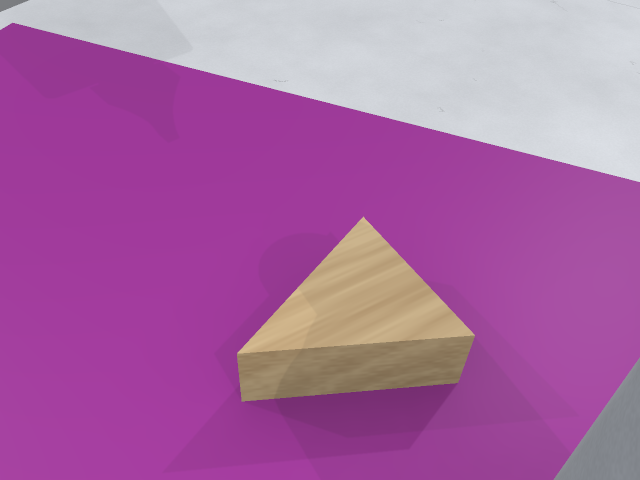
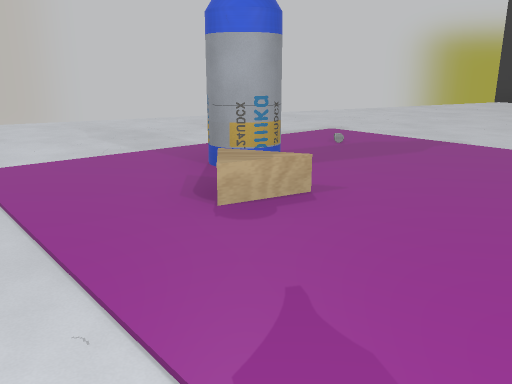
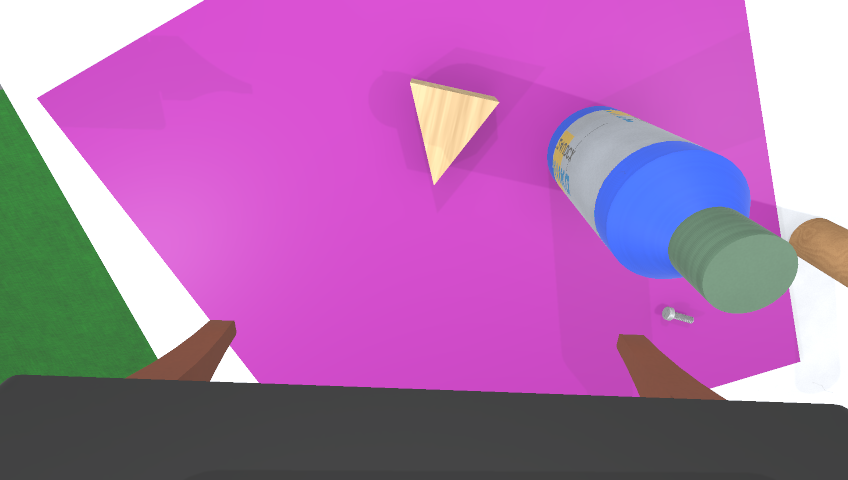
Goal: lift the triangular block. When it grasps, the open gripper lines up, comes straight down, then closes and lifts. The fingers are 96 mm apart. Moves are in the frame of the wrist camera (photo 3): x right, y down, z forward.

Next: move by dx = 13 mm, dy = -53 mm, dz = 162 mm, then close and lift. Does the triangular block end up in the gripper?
No

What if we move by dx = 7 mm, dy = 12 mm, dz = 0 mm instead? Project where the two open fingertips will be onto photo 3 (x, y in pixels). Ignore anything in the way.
[263, 372] and [645, 386]

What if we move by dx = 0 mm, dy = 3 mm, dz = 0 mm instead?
[235, 339] and [617, 353]

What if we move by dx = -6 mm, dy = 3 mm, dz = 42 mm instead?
[268, 311] and [549, 321]
